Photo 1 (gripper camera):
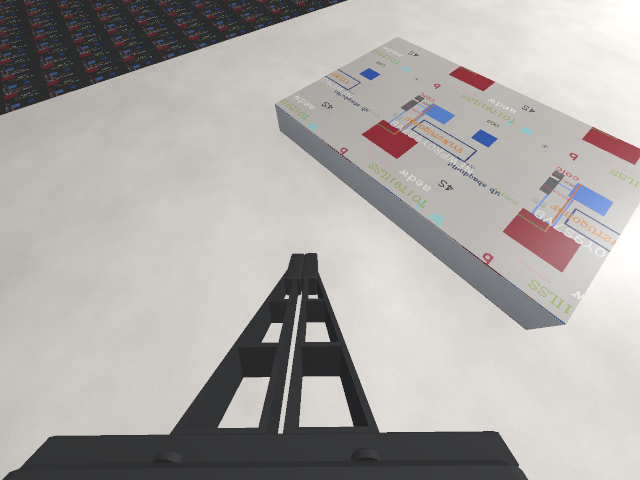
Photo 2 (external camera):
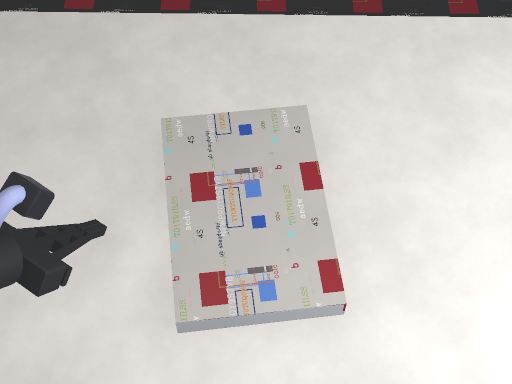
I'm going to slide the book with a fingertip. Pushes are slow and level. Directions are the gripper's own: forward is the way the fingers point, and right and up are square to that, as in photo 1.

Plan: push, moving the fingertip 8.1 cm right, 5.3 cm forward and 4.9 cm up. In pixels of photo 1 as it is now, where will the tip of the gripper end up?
(417, 166)

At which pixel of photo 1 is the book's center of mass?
(444, 143)

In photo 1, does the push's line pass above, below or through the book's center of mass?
Through it

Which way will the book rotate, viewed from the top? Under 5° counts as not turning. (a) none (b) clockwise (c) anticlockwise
a
